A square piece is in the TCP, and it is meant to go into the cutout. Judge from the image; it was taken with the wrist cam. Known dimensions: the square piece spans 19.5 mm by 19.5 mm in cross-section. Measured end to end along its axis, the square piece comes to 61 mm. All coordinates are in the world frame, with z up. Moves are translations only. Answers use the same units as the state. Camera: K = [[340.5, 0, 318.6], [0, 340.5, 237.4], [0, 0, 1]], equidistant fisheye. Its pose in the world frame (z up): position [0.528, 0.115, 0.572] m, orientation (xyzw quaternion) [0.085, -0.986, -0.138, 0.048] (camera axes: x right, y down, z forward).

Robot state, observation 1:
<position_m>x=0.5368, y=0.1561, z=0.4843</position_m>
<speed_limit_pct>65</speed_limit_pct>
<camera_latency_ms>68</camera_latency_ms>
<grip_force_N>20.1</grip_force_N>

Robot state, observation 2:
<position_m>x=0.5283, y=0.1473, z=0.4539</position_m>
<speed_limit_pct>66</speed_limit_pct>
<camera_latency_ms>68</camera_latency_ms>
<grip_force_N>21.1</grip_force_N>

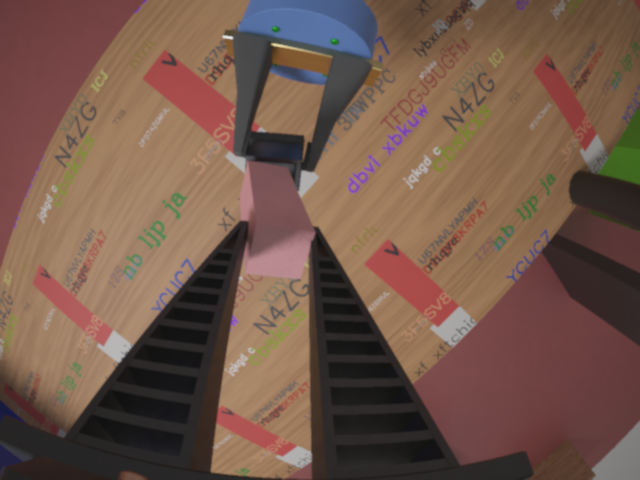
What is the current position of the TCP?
x=0.5283, y=0.1473, z=0.4539
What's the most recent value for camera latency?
68 ms
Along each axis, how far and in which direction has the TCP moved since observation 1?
x=-0.0085, y=-0.0088, z=-0.0304
